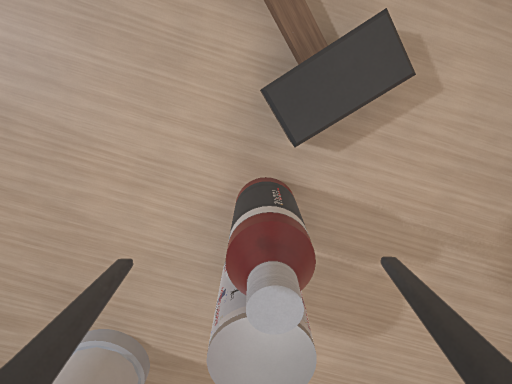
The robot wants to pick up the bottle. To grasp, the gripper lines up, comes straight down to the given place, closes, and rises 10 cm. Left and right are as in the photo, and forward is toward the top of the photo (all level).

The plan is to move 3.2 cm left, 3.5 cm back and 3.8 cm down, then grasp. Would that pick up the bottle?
No
